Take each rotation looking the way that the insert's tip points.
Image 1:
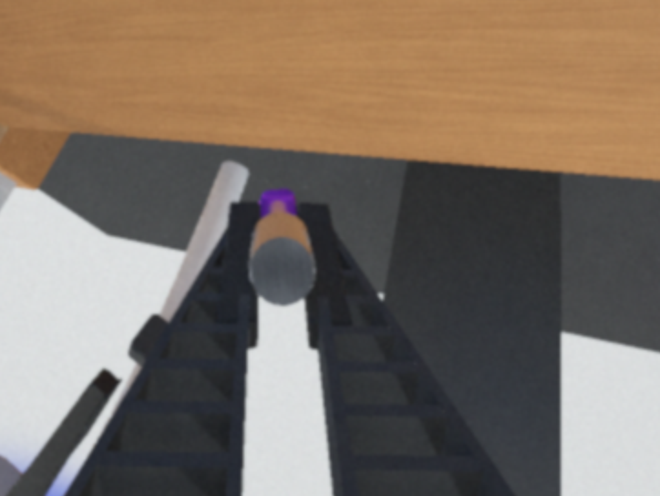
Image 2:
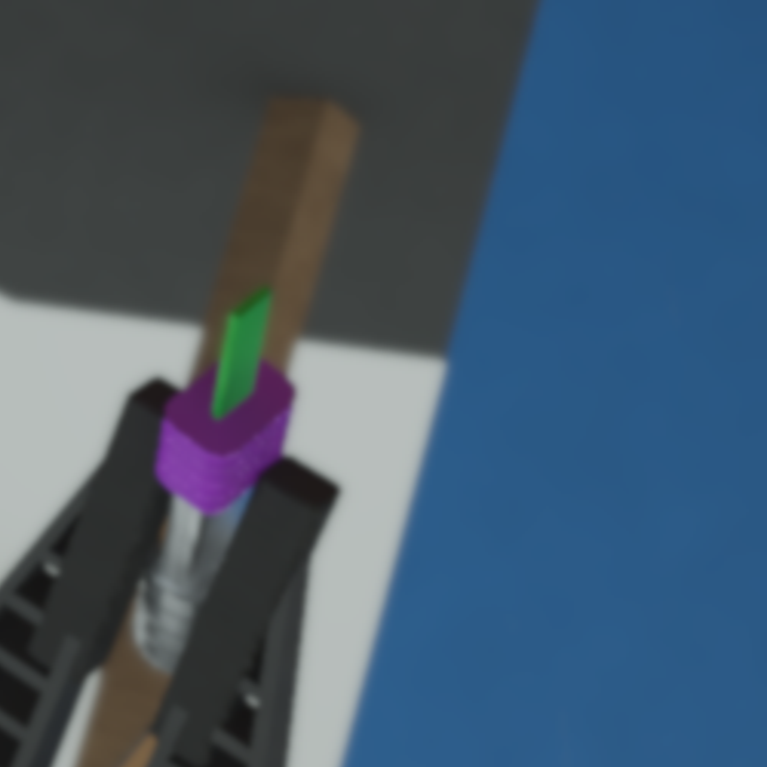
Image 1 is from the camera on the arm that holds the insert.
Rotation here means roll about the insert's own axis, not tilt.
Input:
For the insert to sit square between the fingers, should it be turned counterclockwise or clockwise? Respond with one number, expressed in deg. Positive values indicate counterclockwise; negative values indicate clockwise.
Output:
-7

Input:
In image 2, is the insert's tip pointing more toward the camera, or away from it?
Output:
Toward
